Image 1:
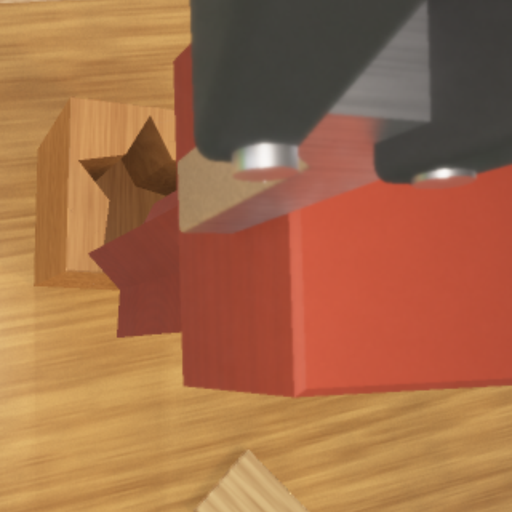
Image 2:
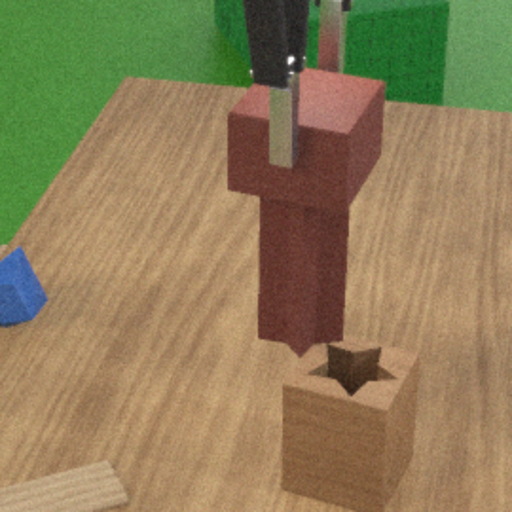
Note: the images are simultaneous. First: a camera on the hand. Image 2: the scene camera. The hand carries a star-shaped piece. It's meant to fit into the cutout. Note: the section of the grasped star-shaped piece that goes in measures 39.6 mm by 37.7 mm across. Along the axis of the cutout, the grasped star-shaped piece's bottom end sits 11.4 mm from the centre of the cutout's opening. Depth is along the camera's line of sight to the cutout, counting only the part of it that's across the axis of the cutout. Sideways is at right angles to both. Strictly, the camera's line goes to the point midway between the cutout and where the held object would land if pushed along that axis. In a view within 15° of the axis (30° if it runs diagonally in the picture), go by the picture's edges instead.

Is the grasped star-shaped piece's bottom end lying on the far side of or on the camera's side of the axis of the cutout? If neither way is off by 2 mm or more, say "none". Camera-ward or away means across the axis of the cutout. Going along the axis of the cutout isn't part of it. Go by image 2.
Far side
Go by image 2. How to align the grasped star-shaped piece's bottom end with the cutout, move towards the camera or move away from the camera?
Towards
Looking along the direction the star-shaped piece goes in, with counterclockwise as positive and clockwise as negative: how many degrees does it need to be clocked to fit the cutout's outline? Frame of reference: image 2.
-3°
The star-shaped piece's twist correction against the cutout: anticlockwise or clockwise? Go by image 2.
The twist correction is clockwise.
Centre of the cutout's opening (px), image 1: (148, 190)
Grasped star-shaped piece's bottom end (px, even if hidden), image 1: (155, 277)
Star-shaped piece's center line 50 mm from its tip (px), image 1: (229, 255)
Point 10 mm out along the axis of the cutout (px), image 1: (158, 184)
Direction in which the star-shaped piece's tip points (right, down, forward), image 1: [-0.31, 0.01, 0.95]
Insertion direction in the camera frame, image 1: [-0.29, -0.01, 0.96]
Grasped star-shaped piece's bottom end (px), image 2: (300, 333)
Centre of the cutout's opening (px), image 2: (352, 367)
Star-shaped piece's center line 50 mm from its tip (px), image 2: (303, 244)
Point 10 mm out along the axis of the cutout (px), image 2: (353, 350)
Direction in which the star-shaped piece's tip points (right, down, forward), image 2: [-0.02, 0.85, 0.52]
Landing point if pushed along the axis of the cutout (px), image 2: (299, 353)
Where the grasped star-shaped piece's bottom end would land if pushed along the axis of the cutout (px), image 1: (143, 280)
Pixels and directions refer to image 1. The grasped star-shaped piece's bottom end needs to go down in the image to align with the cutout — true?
No
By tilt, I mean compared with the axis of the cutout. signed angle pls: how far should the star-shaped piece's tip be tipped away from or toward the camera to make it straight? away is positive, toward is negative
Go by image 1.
+2°
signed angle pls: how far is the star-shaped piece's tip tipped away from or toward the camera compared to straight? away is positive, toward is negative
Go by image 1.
-2°
